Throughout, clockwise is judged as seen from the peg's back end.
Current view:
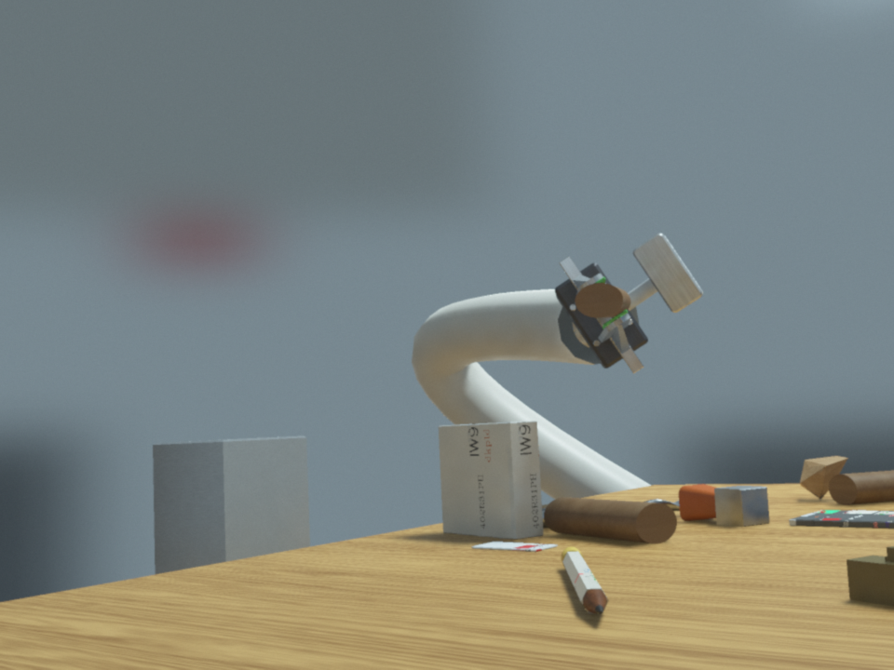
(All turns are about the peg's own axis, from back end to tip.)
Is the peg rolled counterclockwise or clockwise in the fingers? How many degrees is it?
counterclockwise, 29.5 deg
